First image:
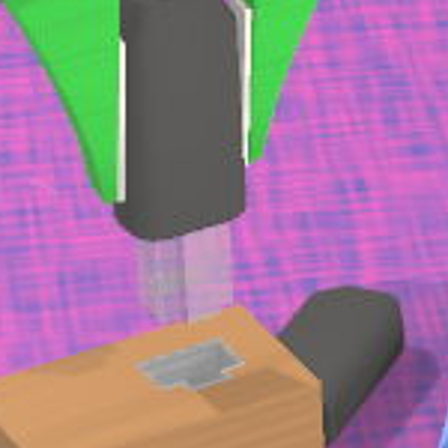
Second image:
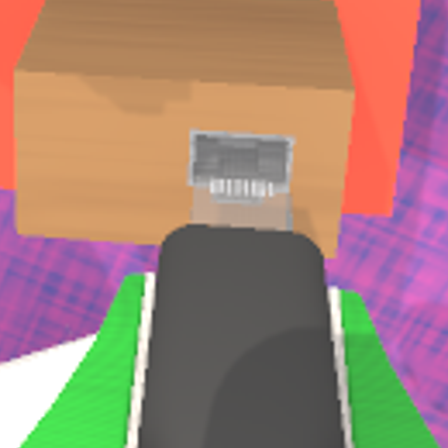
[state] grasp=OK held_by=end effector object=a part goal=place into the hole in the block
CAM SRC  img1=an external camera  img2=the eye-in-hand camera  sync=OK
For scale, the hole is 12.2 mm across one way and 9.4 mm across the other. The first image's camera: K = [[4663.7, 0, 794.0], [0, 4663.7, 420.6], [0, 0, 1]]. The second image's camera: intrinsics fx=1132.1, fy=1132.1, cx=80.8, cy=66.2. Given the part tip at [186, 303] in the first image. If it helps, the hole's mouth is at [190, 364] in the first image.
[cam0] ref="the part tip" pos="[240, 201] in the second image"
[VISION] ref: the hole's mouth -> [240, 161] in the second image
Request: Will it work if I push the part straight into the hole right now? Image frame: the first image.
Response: Yes. It's lined up and straight, so slide it straight in.
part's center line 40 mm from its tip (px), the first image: [170, 58]
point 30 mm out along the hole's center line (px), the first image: [178, 184]
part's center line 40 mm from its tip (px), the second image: [239, 422]
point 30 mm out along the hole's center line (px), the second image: [239, 293]
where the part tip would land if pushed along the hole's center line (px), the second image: [240, 162]
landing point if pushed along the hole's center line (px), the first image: [190, 364]
